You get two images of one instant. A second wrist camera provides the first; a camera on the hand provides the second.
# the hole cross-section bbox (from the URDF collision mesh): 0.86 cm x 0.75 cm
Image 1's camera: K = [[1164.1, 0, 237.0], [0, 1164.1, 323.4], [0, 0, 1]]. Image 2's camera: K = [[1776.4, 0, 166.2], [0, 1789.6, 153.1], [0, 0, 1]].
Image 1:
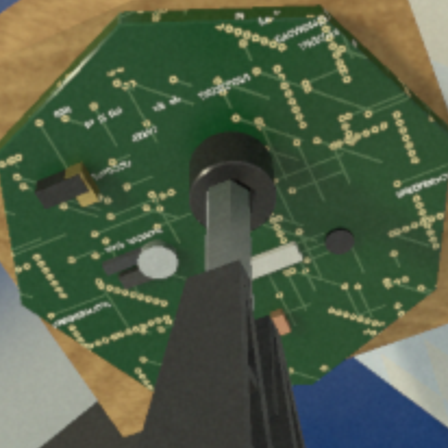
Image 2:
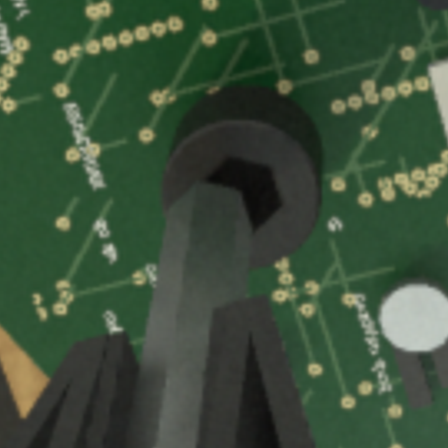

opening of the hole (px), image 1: [232, 200]
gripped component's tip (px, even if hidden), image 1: [227, 197]
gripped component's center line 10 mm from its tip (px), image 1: [227, 230]
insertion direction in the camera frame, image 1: [-0.04, -0.63, 0.78]
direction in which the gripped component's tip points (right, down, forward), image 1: [-0.01, -0.65, 0.76]
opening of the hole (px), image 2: [240, 197]
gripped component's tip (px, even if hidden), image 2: [210, 216]
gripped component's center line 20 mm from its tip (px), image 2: [198, 311]
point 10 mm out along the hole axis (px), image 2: [233, 237]
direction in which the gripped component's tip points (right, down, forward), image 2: [0.08, -0.38, 0.92]
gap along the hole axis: 3 mm
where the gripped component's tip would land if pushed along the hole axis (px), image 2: [213, 203]
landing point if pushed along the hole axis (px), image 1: [227, 187]
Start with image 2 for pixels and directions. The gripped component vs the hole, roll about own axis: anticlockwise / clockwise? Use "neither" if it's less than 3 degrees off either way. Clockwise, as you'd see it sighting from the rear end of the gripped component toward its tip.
neither
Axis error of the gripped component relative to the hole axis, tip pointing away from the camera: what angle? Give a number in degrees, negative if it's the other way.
-1
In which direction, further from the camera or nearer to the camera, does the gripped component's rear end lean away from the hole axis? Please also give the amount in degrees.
1 degree further
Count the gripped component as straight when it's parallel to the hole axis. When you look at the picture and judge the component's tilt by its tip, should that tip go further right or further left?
The tip should go further right.
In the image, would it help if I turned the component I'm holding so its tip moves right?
Yes
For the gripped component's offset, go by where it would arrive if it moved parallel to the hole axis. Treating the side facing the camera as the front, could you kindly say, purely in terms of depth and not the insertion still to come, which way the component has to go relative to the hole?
Toward the front
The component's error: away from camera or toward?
Away from the camera.
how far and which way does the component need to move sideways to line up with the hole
3 mm right
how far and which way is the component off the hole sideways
3 mm left
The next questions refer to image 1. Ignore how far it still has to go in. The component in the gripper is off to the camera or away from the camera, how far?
To the camera, 3 mm.
